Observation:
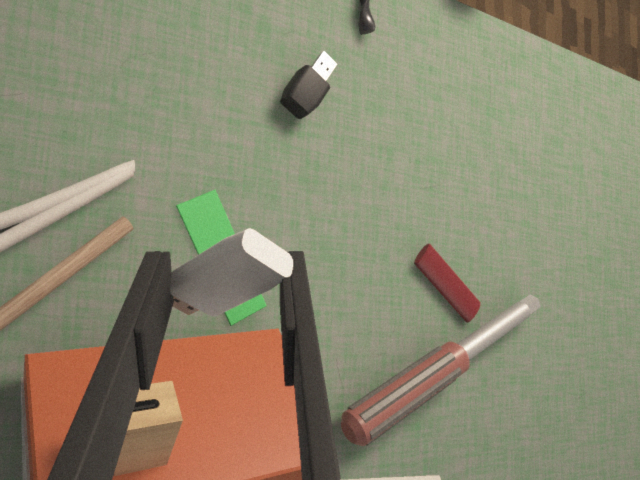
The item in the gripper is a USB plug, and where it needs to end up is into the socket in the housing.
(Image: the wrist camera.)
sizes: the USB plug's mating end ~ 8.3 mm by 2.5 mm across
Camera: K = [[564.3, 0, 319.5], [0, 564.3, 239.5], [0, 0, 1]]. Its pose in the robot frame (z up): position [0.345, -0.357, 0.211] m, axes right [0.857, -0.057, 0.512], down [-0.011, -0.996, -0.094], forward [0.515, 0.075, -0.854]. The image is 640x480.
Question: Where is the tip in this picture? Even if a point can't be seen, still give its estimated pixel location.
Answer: (176, 303)
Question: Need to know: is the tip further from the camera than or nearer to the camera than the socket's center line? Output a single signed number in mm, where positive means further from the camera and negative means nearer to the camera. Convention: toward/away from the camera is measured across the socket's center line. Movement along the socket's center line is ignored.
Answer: -1
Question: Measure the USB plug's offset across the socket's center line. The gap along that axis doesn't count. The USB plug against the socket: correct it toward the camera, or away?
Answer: away
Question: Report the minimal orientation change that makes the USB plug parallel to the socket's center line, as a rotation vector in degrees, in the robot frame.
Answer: [-24, -13, 12]
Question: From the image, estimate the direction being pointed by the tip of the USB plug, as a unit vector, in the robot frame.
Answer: [-0.29, -0.29, -0.91]
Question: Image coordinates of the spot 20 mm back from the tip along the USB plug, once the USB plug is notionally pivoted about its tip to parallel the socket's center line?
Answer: (195, 236)
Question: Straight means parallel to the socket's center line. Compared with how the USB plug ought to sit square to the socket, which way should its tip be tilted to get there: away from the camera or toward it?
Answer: Toward it
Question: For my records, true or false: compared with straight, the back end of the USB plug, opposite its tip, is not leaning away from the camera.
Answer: True
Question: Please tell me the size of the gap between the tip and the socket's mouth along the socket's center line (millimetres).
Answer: 42 mm
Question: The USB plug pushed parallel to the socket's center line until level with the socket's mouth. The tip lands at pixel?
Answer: (146, 410)
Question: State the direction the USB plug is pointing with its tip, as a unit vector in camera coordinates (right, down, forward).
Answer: [-0.70, 0.37, 0.61]
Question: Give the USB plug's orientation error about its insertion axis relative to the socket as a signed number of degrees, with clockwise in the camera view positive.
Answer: 22.8°
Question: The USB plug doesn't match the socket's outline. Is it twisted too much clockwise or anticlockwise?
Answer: clockwise
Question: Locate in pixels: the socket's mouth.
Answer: (143, 405)
